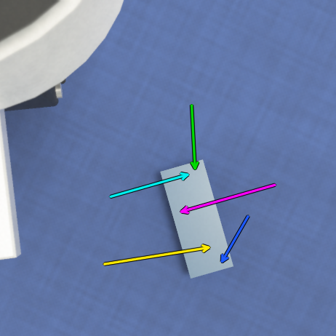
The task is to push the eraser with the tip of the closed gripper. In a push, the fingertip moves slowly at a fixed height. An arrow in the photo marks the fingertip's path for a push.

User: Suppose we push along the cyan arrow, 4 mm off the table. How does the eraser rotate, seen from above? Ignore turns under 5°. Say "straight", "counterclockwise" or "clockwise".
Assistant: clockwise
